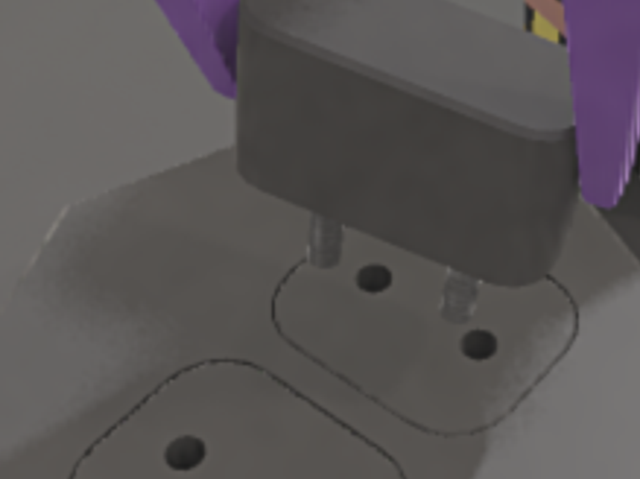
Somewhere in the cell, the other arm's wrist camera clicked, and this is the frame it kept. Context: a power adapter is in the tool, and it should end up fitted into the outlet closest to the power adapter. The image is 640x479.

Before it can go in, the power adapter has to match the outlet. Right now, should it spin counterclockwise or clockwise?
clockwise
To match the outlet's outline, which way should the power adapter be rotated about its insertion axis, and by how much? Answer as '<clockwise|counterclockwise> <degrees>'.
clockwise 15
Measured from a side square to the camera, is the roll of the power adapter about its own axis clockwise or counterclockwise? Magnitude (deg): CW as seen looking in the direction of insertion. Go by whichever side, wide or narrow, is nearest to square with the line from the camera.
Clockwise, 19 deg
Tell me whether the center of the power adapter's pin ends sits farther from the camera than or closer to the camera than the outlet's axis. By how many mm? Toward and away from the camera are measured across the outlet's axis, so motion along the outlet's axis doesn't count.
Closer, 5.4 mm
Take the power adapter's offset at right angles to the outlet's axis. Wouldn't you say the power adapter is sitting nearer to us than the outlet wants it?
Yes
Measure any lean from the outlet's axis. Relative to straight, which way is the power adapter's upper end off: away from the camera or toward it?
Its upper end is off away from the camera.
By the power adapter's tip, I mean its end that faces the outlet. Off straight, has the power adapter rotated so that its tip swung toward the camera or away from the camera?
Toward the camera
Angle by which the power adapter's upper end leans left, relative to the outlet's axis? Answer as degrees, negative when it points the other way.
-9
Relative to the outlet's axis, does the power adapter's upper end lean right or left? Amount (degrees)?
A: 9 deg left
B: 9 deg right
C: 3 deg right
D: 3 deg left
B
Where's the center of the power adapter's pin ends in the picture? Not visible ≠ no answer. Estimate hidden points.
(389, 286)
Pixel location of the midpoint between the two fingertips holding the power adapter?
(417, 138)
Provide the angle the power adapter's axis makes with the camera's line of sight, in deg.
44 deg
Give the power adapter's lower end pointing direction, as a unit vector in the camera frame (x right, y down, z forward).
[-0.19, 0.68, 0.71]
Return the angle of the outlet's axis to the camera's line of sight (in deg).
38 deg
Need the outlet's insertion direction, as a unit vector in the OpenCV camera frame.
[-0.05, 0.61, 0.79]
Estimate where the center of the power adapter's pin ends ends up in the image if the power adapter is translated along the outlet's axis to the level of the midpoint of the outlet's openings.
(394, 344)
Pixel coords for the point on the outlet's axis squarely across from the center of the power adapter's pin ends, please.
(422, 253)
